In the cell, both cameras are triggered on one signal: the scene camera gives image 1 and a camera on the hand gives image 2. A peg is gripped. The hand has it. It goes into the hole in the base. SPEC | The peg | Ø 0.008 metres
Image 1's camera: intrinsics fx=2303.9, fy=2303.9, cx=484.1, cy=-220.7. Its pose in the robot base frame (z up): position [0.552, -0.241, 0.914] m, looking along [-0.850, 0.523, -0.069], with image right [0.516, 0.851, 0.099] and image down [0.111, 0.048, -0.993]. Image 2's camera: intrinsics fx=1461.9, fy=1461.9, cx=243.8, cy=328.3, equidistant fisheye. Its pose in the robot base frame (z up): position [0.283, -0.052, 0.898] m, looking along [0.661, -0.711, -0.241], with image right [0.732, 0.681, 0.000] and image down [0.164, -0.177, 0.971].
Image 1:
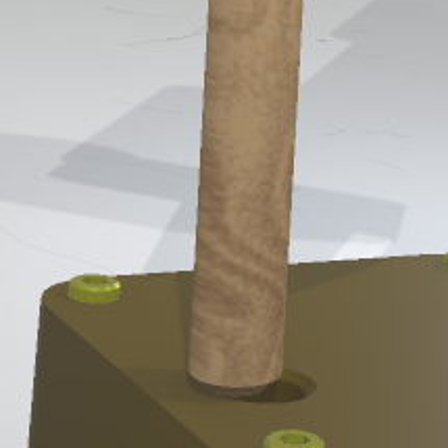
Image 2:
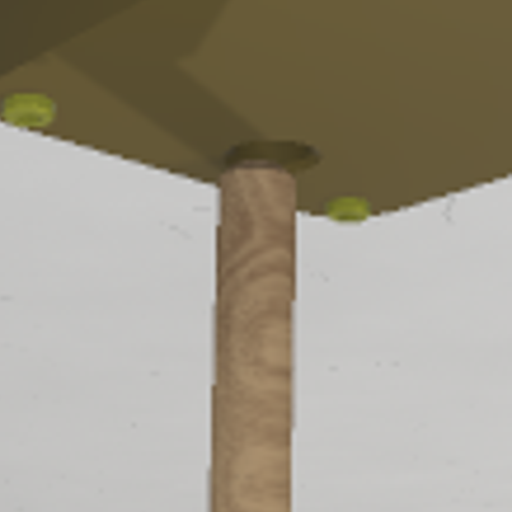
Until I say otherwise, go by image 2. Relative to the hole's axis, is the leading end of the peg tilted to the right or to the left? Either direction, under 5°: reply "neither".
neither
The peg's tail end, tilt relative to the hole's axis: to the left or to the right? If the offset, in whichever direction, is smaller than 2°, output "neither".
neither
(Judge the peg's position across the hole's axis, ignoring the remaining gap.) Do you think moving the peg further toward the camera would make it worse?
No
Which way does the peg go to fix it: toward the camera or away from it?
Toward the camera, 2 mm.
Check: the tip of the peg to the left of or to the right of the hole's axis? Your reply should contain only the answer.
left
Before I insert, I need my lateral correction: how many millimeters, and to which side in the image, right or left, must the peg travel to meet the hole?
1 mm, right
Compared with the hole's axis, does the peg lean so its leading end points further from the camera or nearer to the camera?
nearer
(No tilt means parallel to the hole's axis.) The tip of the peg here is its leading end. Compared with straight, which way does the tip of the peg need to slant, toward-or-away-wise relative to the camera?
Away from the camera
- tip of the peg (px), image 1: (234, 385)
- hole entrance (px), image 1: (259, 383)
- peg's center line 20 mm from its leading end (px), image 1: (247, 156)
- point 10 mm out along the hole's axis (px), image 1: (270, 270)
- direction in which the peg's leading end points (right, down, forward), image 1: [-0.06, 0.99, 0.10]
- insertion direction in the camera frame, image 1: [-0.10, 0.99, 0.07]
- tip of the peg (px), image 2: (258, 168)
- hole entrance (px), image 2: (272, 157)
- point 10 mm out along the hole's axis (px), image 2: (272, 252)
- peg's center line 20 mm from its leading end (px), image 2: (253, 361)
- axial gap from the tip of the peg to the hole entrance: 0 mm
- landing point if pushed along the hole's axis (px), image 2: (258, 165)
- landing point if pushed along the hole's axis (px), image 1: (234, 388)
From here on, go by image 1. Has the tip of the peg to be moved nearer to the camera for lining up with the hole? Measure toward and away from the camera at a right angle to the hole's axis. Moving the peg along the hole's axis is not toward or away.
no
